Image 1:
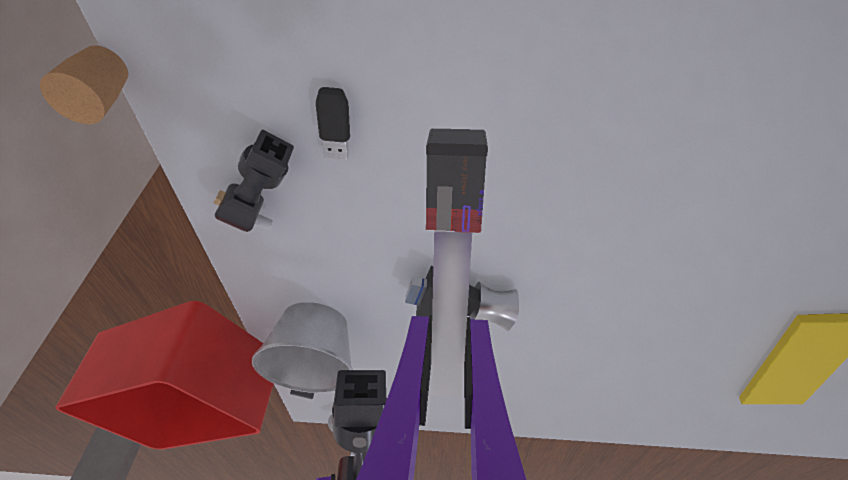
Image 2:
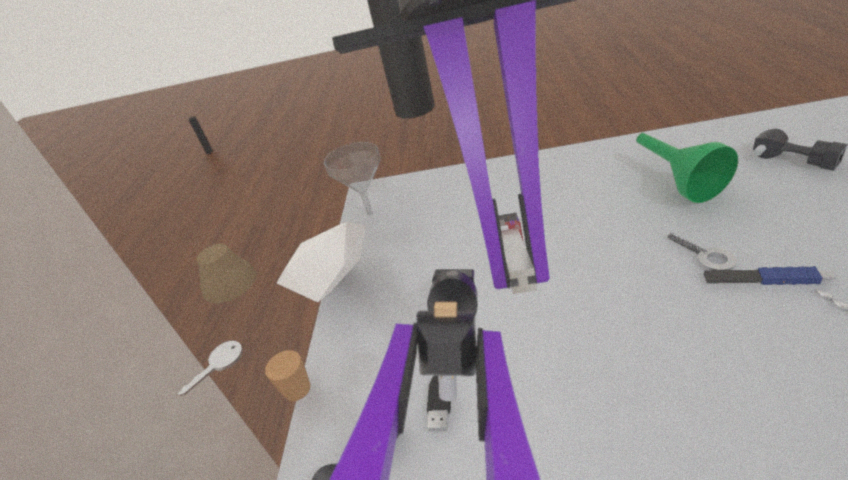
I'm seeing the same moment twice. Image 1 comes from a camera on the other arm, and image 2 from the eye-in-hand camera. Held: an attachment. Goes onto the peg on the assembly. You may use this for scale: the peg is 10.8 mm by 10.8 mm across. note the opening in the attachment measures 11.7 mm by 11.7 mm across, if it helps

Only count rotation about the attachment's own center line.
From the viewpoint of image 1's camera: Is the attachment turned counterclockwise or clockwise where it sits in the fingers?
Clockwise
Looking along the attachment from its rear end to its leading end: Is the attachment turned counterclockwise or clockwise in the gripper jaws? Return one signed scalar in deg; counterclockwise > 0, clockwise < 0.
5
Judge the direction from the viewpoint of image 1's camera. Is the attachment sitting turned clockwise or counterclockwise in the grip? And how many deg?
Clockwise, 5°
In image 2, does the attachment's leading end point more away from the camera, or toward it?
Away
